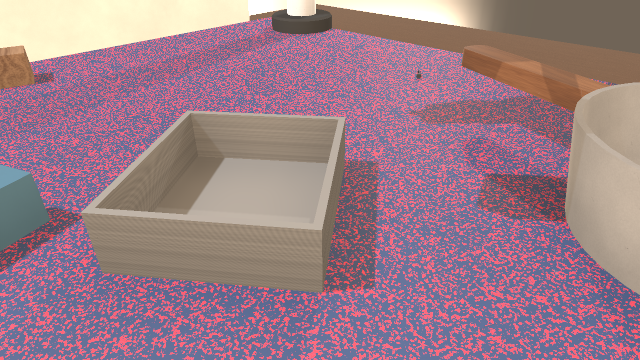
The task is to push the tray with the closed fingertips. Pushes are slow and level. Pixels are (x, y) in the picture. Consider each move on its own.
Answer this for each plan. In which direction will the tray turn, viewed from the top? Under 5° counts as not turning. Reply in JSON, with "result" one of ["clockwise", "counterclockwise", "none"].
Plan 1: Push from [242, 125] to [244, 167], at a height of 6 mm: {"result": "none"}
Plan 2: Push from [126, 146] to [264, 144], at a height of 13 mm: {"result": "clockwise"}
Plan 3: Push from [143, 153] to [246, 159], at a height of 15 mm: {"result": "clockwise"}
